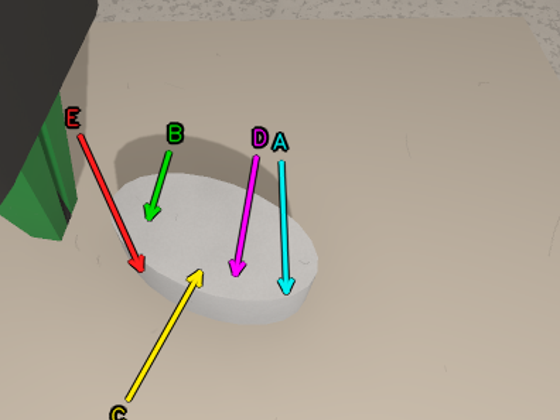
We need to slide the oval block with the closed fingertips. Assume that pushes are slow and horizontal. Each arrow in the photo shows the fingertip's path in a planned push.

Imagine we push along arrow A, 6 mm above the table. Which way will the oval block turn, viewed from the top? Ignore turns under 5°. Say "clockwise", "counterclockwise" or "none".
clockwise
